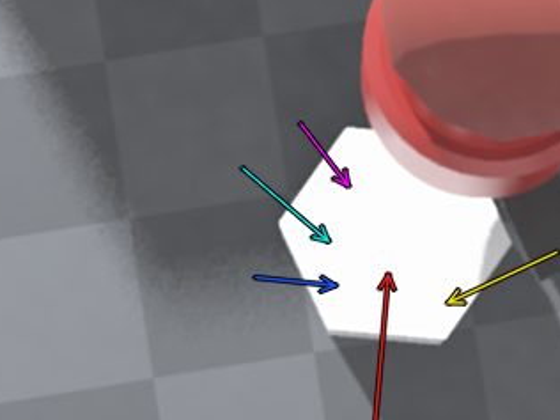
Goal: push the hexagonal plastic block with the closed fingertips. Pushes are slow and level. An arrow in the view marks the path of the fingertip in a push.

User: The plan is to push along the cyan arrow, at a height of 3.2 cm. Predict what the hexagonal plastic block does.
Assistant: It slides, and turns counterclockwise by about 20° (seen from above).
